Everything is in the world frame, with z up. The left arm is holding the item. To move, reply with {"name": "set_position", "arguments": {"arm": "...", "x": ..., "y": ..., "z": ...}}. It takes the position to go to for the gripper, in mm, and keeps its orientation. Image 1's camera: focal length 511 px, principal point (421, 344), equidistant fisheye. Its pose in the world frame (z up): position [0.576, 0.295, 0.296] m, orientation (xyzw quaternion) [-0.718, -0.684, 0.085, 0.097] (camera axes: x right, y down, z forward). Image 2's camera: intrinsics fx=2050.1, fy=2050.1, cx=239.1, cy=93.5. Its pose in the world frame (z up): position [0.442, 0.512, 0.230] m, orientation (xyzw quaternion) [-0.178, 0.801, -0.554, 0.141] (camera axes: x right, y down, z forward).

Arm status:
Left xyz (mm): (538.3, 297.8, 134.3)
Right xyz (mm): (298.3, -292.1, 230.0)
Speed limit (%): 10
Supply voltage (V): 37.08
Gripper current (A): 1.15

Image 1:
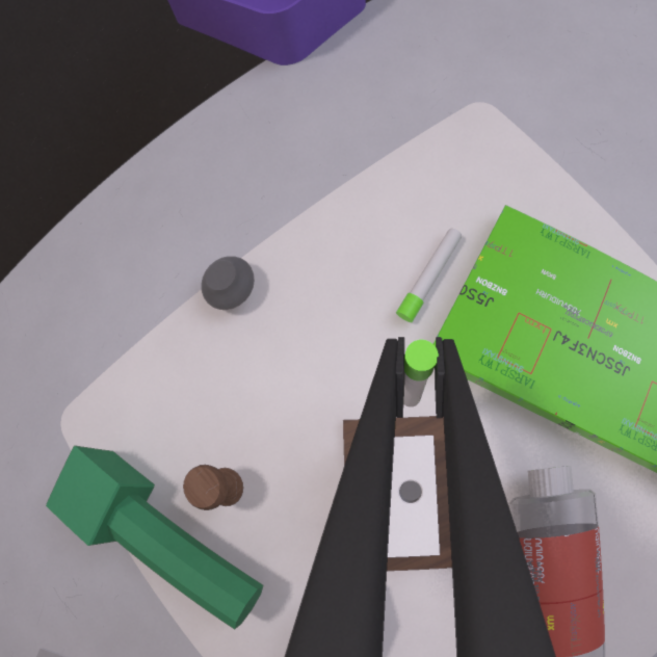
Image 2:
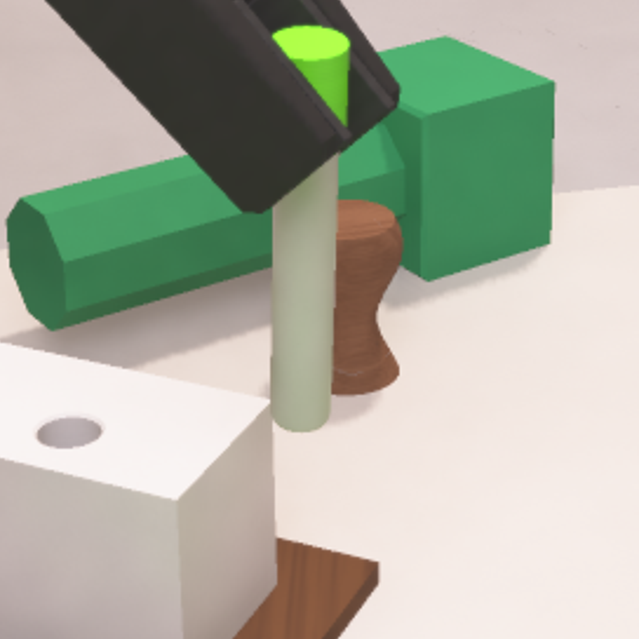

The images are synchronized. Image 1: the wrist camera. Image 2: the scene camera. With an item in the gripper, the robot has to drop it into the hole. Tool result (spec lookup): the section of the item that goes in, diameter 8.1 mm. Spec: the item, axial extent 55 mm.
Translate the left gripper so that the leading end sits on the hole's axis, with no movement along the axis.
{"name": "set_position", "arguments": {"arm": "left", "x": 576.0, "y": 295.9, "z": 134.3}}
